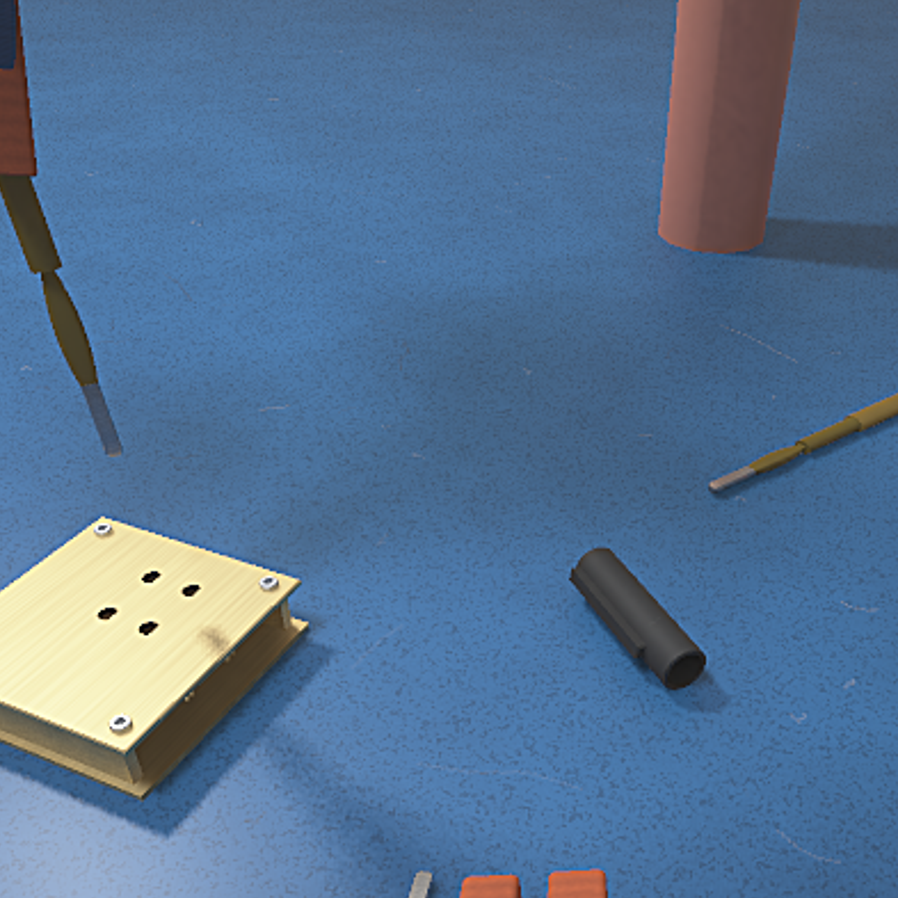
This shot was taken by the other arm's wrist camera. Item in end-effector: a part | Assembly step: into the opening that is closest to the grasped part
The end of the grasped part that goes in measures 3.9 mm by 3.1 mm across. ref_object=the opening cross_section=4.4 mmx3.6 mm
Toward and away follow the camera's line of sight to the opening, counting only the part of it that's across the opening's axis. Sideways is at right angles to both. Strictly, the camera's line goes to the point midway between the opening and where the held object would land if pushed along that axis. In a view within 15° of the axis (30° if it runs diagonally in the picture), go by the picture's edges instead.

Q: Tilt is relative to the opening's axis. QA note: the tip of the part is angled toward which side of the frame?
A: Right
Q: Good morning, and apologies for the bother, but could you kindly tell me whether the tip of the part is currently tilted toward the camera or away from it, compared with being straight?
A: Toward
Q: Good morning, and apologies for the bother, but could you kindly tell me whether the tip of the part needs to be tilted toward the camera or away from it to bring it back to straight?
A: Away
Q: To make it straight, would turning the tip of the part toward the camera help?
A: No
